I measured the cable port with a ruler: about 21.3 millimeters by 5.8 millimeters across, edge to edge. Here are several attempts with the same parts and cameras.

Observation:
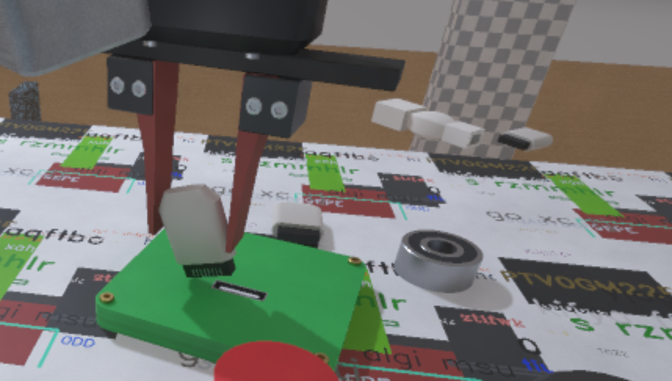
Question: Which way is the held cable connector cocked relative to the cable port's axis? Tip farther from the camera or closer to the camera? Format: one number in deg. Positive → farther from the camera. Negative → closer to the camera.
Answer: -3
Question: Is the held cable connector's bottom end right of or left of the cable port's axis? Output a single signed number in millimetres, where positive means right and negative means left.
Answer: -12
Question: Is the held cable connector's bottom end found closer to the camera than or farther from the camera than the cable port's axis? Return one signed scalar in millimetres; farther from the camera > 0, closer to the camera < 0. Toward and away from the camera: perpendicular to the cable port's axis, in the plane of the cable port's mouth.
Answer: +3
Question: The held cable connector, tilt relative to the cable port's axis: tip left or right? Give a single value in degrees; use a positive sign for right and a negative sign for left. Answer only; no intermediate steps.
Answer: +21

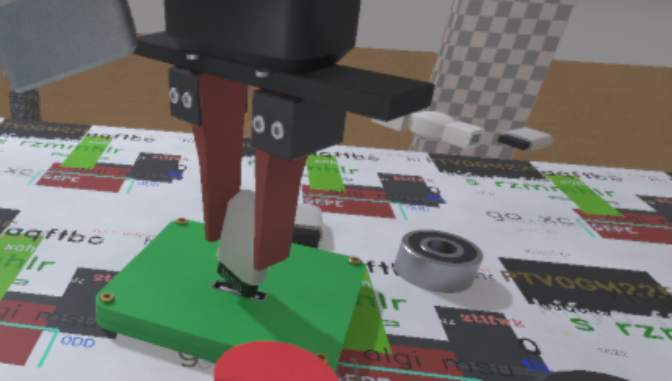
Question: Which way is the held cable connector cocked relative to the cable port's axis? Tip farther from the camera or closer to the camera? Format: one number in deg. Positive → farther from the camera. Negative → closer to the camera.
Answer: -2
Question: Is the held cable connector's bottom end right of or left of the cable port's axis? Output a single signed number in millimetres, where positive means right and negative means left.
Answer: -2
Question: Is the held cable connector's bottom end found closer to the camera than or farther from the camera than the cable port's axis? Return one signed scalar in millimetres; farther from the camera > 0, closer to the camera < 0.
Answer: +1
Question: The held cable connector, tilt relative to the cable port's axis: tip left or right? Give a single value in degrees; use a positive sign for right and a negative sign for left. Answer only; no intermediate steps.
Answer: -6

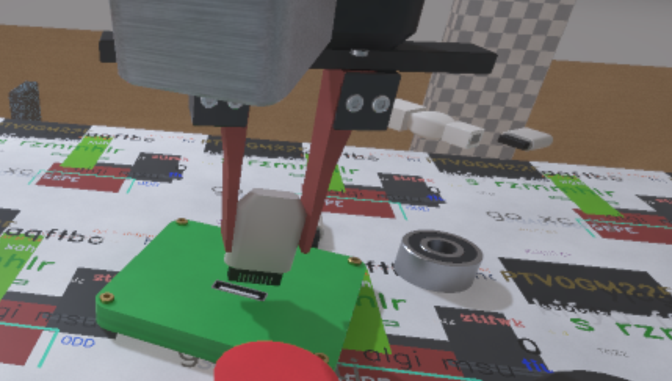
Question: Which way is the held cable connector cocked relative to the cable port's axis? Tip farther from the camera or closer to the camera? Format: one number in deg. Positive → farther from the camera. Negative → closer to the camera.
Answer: +1
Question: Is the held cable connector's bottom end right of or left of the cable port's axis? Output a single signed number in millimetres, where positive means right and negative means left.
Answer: +5
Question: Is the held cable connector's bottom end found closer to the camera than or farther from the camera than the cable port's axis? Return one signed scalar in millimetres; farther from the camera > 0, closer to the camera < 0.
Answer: -2
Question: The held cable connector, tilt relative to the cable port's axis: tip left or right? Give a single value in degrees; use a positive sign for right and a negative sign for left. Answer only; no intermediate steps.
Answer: -5

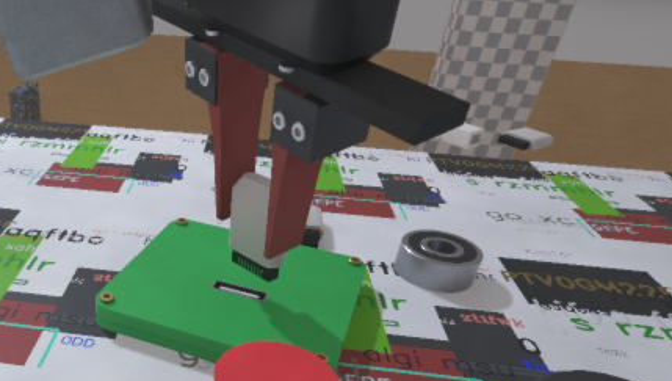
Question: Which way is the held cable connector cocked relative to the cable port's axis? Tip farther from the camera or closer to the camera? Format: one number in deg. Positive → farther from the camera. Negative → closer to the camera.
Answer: +1
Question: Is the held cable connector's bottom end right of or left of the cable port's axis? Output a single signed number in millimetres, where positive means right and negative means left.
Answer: +5
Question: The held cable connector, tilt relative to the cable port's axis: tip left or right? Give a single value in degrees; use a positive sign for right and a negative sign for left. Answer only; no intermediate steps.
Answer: +2

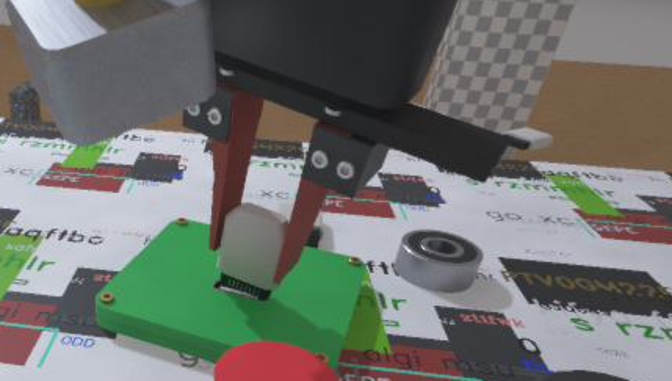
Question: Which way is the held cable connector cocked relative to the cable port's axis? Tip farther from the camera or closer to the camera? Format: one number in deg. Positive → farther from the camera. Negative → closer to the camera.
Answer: +11
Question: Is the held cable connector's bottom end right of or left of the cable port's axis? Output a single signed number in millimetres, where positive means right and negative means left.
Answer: +2
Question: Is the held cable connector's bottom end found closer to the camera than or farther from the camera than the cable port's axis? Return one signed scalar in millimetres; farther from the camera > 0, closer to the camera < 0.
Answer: -1
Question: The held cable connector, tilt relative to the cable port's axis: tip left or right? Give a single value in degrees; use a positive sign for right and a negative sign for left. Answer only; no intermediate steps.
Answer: -4
